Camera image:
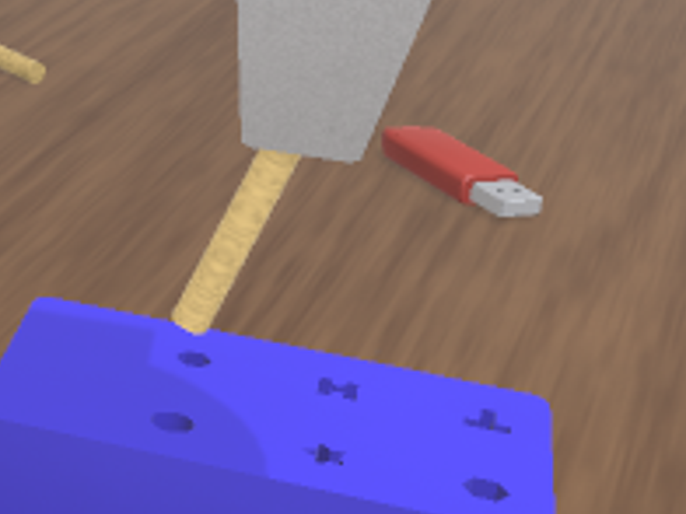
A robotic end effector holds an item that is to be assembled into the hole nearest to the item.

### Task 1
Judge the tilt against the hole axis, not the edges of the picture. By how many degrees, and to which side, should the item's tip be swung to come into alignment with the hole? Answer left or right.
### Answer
17 degrees, right
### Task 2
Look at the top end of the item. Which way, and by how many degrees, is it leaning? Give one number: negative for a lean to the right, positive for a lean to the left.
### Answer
-17°
